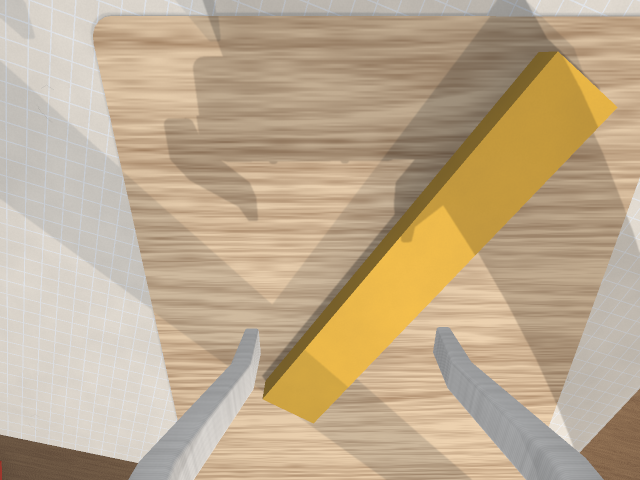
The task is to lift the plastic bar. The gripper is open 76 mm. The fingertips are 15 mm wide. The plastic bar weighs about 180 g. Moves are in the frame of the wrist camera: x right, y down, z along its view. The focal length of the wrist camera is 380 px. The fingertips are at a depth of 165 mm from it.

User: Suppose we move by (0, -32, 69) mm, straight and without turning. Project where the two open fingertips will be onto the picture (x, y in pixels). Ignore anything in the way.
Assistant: (276, 259) and (400, 258)

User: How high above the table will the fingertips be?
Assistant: 5 mm

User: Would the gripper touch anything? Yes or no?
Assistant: Yes
